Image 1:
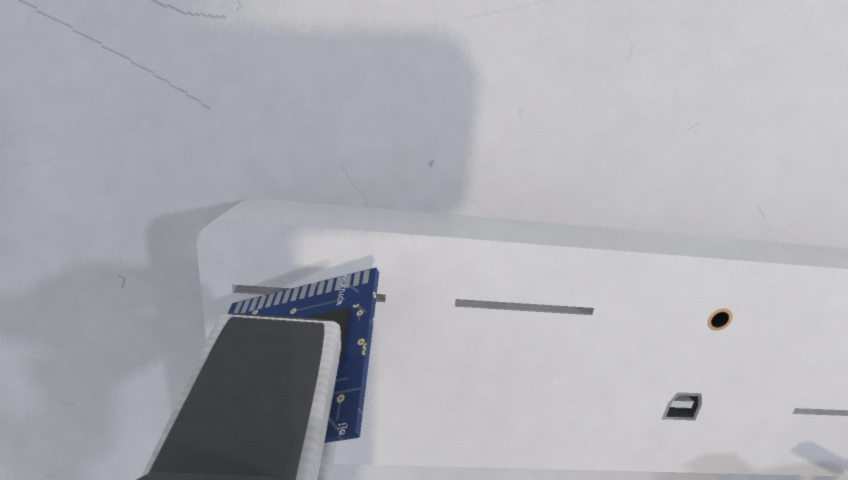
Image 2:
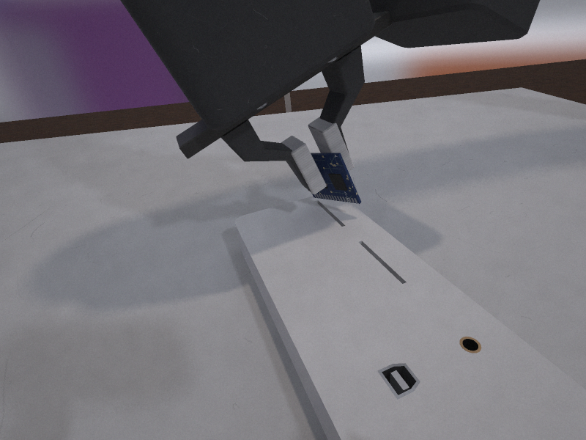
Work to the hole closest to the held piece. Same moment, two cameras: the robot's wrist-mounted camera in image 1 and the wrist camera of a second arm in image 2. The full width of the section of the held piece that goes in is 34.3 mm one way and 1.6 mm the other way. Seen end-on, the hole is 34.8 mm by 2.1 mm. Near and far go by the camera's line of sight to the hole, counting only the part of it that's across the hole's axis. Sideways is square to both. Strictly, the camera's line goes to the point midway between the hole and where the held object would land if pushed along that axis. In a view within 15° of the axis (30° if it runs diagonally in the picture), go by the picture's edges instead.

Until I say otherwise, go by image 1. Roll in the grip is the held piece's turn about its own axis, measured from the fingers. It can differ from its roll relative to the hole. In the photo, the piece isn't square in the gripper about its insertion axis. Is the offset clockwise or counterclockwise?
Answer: Counterclockwise

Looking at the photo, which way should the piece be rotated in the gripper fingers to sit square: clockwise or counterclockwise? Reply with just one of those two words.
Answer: clockwise

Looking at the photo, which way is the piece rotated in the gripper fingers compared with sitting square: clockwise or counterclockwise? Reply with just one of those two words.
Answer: counterclockwise

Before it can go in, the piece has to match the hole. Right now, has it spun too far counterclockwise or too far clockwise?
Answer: counterclockwise

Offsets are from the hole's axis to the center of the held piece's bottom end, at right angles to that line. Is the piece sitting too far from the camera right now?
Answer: No

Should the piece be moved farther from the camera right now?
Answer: Yes

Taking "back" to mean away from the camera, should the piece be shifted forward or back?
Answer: back

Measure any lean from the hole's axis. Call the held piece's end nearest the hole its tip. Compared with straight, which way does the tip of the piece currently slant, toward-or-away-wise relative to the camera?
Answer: Toward the camera

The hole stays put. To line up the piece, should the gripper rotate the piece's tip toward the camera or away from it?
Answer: Rotate the tip 21° away from the camera.

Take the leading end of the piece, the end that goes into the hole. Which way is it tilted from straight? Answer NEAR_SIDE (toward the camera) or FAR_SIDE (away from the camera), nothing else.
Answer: NEAR_SIDE

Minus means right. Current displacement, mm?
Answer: 1.9 mm
